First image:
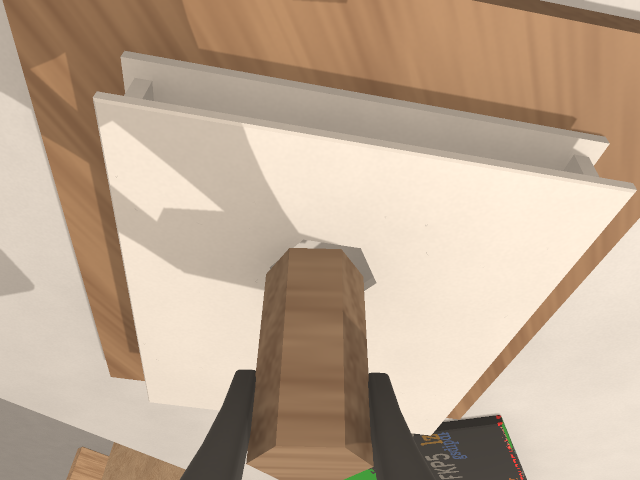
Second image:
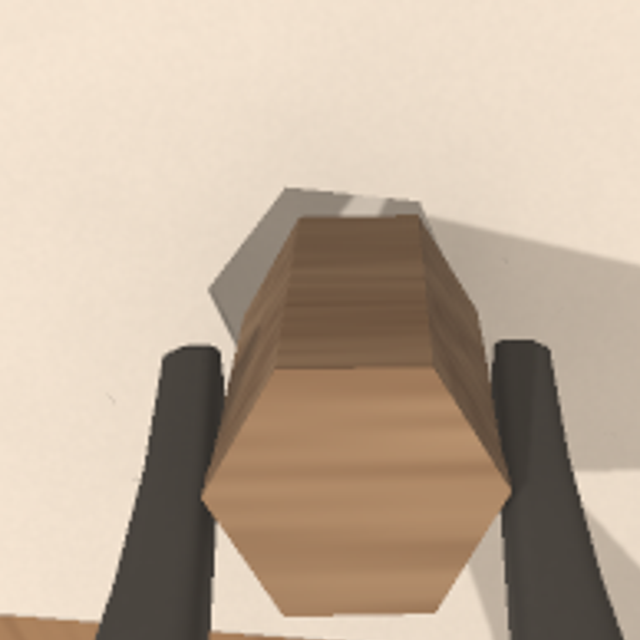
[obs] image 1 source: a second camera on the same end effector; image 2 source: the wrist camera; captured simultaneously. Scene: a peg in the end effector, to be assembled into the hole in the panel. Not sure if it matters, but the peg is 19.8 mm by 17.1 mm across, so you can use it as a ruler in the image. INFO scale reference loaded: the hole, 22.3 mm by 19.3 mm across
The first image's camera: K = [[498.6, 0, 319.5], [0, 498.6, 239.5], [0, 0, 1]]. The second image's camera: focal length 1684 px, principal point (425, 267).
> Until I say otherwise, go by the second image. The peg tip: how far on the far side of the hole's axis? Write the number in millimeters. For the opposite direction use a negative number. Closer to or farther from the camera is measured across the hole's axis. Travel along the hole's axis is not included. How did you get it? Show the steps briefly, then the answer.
The second image: tip at (360, 313), hole at (339, 302)
The first image: tip at (314, 275), hole at (323, 275)
Let g be the gap along the axis, d the offset away from the second image's camera, and s the offset to the right in the second image
s ≈ 1.7 mm
In the second image it looks 1.0 mm out along the axis: 0.35 g + 0.93 d - 0.02 s = 1.0
In the first image it looks 0.1 mm out along the axis: 0.77 g - 0.63 d + 0.03 s = 0.1
Solving: g = 0.7 mm, d = 0.8 mm
Answer: 0.8
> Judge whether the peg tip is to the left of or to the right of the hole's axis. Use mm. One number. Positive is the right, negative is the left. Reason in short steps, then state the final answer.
Tip at (360, 313), hole at (339, 302)
Gap along the axis ≈ 0.7 mm
Pushed straight in, it lands at (360, 310)
Its miss has a component of 20.5 px to the right
Scale that way ≈ 11.81 px/mm
Offset = 20.5 / 11.81 = 1.7 mm
Answer: 1.7
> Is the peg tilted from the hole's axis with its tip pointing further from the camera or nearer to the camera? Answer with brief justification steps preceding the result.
Tip at (360, 313)
30 mm back along its center line: (357, 454)
If it were straight, that would be at (373, 473)
The difference has a component of 20.1 px nearer to the camera
At about 13.36 px/mm, that's 20.1 / 13.36 = 1.5 mm
Its tail end leans asin(1.5 / 30) = 3° that way, so its tip points further from the camera
Answer: further
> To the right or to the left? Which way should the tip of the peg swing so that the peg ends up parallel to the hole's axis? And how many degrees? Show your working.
Tip at (360, 313)
30 mm back along its center line: (357, 454)
If it were straight, that would be at (373, 473)
The difference has a component of 14.8 px to the left
At about 14.81 px/mm, that's 14.8 / 14.81 = 1.0 mm
Its tail end leans asin(1.0 / 30) = 2° that way, so its tip points to the right
Answer: left, 2 deg
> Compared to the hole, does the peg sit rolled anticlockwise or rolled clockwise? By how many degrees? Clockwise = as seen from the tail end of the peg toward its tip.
anticlockwise, 8 deg
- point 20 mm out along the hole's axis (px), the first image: (318, 362)
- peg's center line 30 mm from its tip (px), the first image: (311, 422)
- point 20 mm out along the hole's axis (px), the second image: (344, 399)
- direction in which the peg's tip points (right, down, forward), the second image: [-0.03, -0.29, 0.96]
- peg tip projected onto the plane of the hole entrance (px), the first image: (315, 272)
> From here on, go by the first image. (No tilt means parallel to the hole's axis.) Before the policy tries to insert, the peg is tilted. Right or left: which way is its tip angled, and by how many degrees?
Left, 2 degrees
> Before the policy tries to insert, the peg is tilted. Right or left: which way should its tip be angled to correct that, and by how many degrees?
Right, 2 degrees
